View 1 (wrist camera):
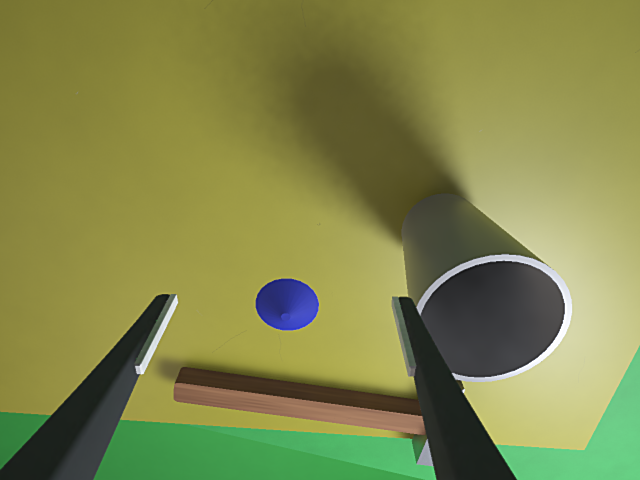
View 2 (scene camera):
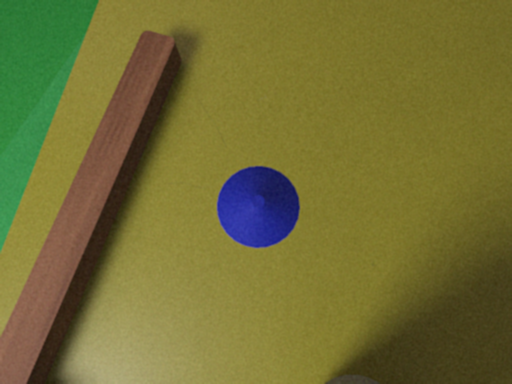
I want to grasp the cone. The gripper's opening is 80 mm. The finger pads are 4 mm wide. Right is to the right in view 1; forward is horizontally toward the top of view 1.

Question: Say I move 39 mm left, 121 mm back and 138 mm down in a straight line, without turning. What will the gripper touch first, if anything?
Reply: Nothing
